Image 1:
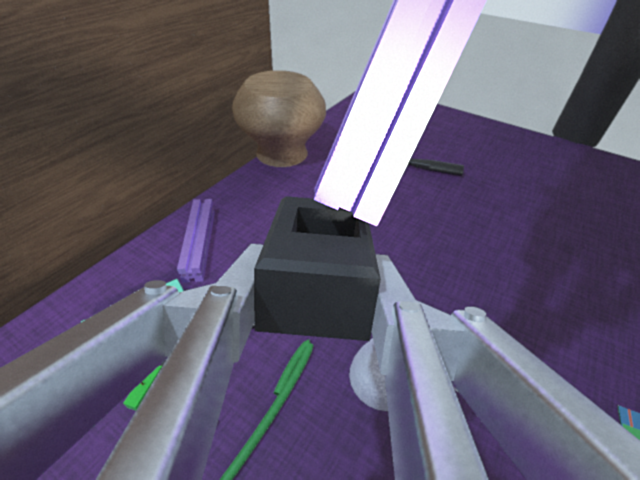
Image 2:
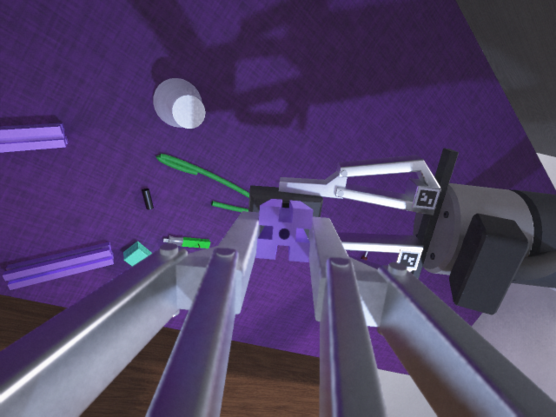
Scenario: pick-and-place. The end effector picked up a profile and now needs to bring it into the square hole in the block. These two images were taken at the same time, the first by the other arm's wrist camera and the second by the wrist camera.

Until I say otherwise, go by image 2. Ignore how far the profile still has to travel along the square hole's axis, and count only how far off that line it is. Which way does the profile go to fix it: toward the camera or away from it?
Away from the camera, 3.9 mm.

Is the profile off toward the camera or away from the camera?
toward the camera

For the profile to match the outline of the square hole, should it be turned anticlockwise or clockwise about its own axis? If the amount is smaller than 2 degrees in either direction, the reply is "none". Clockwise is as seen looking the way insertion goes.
none

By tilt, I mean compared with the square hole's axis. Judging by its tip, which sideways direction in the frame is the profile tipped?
Right

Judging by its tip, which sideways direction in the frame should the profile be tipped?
Left

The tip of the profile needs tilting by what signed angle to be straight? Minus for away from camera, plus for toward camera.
+21°

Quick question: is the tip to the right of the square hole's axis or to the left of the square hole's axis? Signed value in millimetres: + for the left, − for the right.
-3.2

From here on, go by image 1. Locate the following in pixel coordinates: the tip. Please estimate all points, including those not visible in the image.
(343, 205)

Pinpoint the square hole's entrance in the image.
(326, 221)

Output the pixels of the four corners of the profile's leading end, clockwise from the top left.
(314, 188), (367, 210), (376, 225), (314, 199)

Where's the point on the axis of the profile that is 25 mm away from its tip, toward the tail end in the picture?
(377, 129)

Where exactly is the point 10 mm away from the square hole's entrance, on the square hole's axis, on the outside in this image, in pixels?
(329, 192)

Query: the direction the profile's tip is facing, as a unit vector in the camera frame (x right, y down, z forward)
[-0.39, 0.88, 0.27]

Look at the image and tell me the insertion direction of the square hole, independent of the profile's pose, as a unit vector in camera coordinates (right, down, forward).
[-0.08, 0.89, 0.44]

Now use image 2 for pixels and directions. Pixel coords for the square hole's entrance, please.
(281, 216)

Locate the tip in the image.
(284, 214)

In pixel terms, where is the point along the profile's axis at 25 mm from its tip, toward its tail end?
(284, 217)

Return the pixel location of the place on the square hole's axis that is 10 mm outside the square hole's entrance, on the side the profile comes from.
(282, 222)

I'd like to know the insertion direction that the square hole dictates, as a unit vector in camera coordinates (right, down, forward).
[-0.11, -0.38, 0.92]

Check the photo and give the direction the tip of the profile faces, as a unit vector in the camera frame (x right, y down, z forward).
[0.02, -0.06, 1.00]

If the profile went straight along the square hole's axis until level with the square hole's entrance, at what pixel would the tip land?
(283, 210)

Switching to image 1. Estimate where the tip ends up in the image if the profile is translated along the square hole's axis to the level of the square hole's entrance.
(341, 224)

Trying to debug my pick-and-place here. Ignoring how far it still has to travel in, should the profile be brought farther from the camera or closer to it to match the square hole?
Farther

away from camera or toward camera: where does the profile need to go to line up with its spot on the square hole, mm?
away from camera, 1.3 mm
